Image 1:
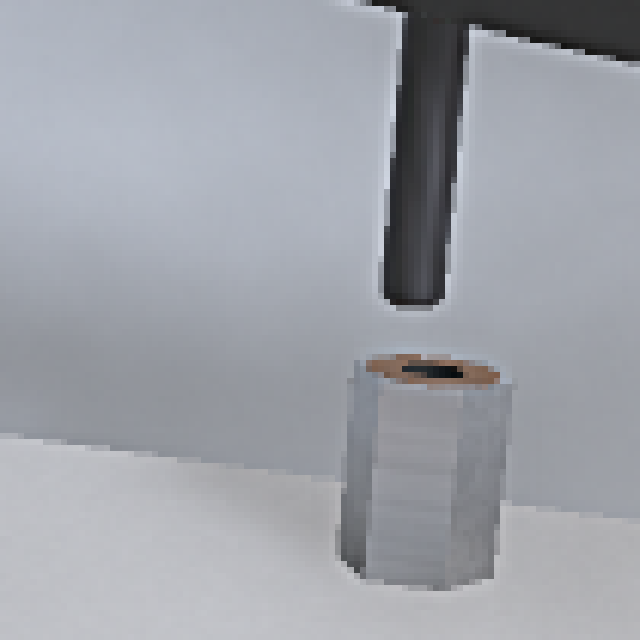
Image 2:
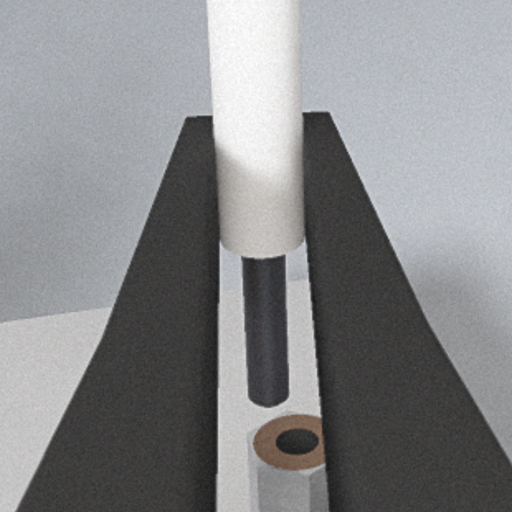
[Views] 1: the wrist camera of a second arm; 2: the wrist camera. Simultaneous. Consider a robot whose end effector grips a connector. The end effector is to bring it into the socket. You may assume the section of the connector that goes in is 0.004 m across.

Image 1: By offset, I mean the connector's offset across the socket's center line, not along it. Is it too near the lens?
Yes
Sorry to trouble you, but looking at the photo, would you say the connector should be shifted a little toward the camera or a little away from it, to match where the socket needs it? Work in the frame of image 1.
away
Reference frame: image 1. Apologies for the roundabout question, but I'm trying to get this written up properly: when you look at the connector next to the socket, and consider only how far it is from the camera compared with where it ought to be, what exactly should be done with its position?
Move it farther from the camera
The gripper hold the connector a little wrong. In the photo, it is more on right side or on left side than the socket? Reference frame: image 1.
Left side
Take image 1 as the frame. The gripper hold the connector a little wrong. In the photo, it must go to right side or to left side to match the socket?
Right side
